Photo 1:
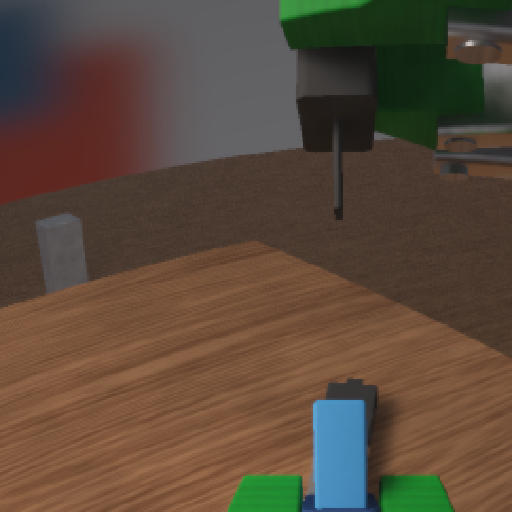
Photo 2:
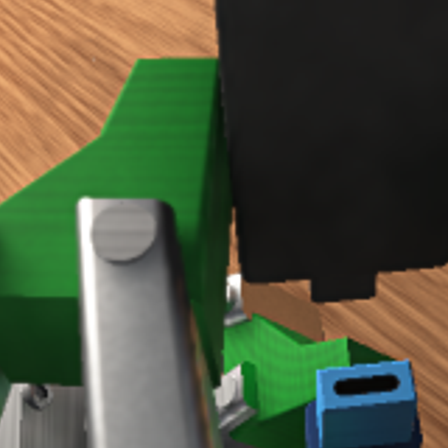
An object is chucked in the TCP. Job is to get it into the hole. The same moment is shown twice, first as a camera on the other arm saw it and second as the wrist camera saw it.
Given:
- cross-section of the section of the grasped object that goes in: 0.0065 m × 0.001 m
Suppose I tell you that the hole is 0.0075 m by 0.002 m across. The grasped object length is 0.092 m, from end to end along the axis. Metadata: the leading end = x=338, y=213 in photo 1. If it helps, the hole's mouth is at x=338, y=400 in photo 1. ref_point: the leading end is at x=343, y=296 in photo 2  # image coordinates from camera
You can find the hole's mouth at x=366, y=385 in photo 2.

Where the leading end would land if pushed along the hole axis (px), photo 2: x=340, y=389
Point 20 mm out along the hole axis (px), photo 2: x=374, y=298
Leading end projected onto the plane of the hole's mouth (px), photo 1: x=341, y=399
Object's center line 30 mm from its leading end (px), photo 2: x=341, y=95
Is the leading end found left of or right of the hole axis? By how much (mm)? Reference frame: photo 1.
Right, 0.3 mm
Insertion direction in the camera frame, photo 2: [-0.01, 0.67, 0.74]
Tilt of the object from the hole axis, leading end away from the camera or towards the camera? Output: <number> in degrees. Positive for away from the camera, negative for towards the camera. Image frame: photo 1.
1
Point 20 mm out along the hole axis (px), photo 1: x=336, y=231
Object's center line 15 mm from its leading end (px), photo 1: x=337, y=94
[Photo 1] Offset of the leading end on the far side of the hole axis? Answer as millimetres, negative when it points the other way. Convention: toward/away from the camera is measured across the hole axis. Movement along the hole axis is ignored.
-3.1
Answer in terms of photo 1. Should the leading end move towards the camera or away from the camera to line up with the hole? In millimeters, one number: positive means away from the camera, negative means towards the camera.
3.1
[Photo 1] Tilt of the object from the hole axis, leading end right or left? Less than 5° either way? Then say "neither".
neither
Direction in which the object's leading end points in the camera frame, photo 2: [0.01, 0.66, 0.75]
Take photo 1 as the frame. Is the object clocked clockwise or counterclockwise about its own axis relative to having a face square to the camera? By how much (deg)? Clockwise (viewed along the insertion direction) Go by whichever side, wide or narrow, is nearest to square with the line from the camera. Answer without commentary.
0°
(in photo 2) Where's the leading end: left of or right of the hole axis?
Left
